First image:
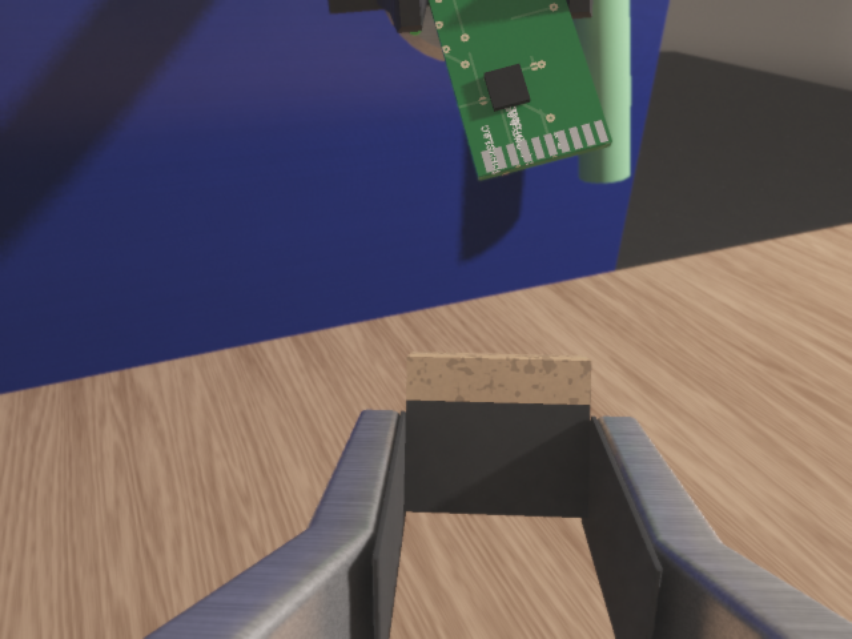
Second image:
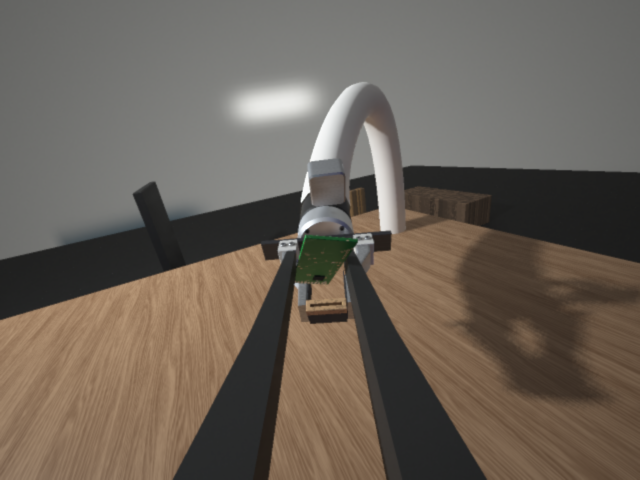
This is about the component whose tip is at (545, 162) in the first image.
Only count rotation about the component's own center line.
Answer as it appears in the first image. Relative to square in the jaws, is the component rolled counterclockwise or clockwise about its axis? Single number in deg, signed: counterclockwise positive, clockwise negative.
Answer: 1

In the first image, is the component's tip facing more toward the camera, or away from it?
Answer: toward
